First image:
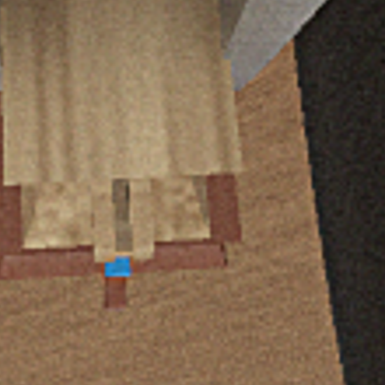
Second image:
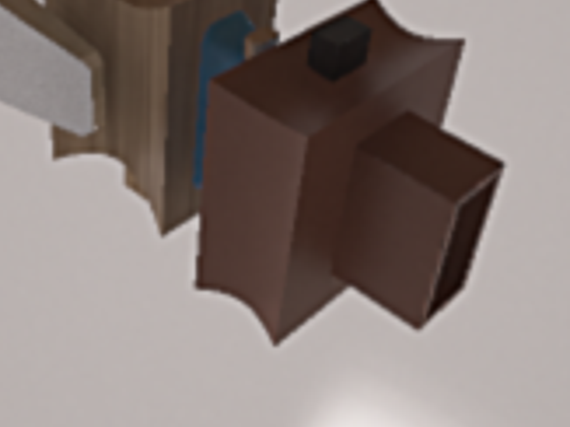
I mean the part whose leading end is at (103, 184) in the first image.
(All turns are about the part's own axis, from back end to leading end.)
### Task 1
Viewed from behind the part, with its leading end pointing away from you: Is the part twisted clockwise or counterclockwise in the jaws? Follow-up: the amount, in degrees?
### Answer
3° counterclockwise
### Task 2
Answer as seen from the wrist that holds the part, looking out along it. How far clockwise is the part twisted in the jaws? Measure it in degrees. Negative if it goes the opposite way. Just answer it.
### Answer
-3
